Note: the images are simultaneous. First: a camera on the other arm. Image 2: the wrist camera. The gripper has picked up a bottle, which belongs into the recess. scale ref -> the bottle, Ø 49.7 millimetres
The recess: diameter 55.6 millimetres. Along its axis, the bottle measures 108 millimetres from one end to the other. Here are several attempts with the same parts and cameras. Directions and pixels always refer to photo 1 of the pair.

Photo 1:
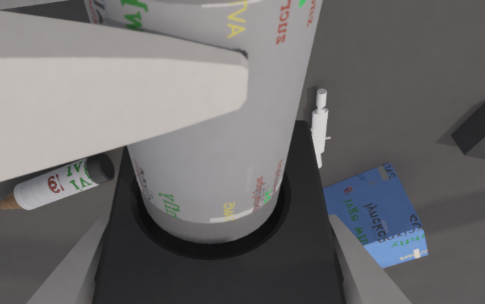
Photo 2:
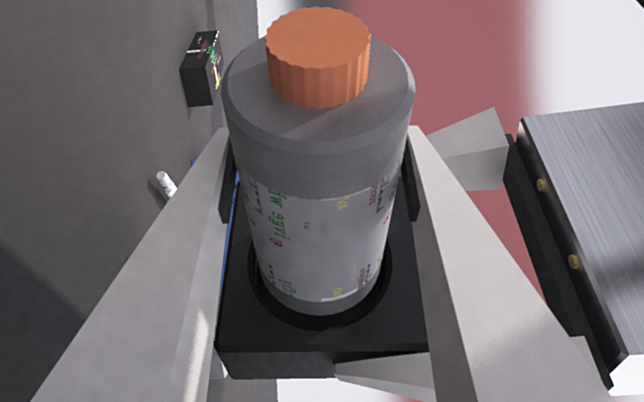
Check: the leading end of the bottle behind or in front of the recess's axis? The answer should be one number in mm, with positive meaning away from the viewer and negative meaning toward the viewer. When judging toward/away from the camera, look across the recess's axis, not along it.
0
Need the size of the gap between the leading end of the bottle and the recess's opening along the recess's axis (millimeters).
0 mm

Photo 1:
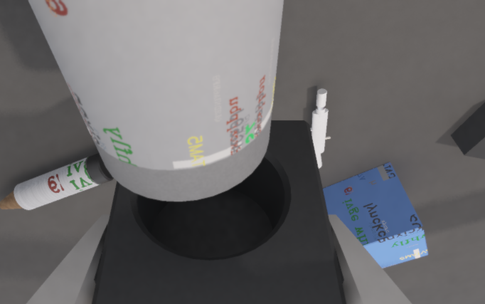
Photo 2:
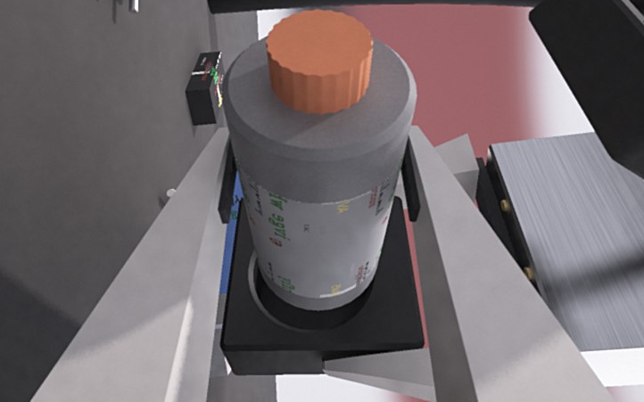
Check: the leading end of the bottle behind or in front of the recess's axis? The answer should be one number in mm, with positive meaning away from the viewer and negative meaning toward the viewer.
-3
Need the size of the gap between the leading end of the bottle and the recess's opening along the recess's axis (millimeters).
28 mm

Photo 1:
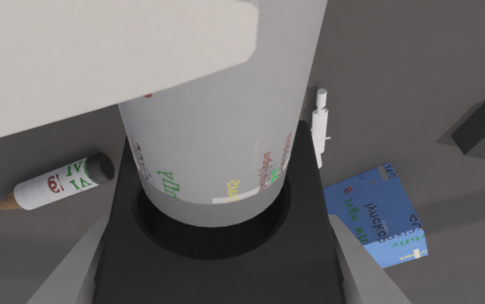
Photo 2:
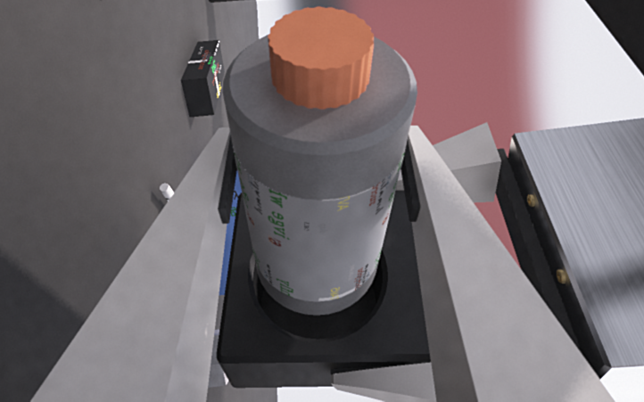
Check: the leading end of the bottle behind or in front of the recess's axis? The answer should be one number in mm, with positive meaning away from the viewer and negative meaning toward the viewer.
0
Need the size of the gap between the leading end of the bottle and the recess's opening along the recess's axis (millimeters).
10 mm

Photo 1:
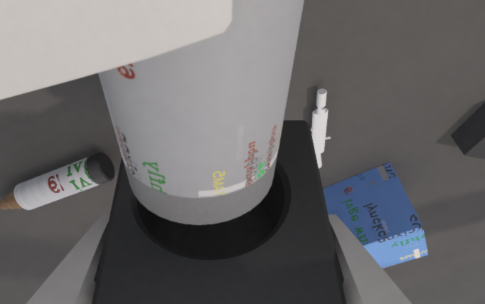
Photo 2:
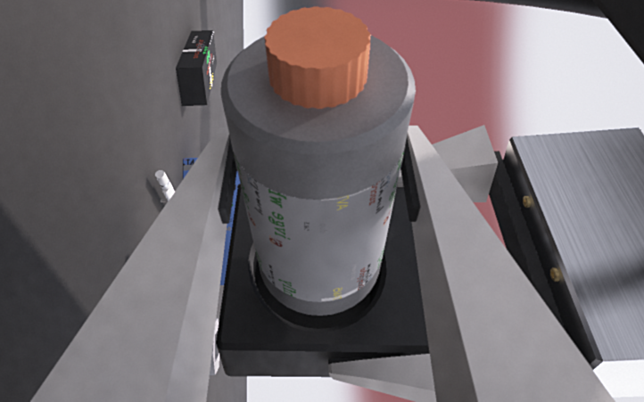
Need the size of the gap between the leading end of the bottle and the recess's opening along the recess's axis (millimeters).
10 mm

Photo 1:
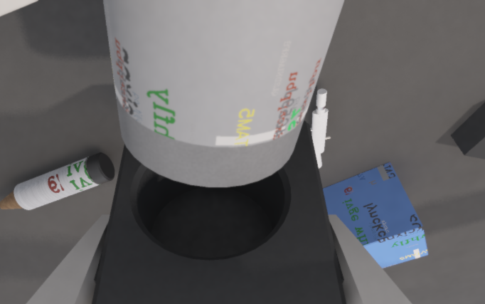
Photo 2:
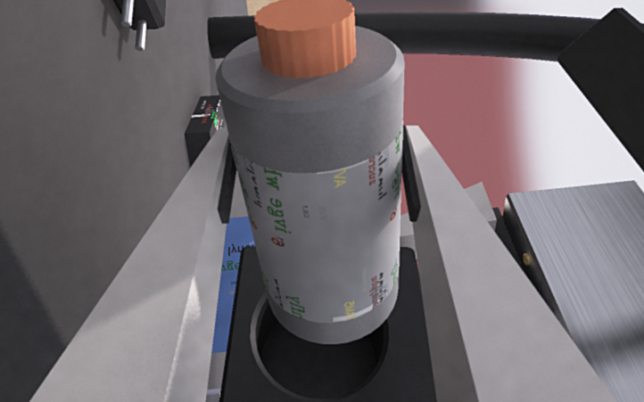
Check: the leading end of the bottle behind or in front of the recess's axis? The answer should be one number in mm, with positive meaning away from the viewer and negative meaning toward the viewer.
-4
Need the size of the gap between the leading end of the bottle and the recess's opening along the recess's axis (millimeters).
32 mm
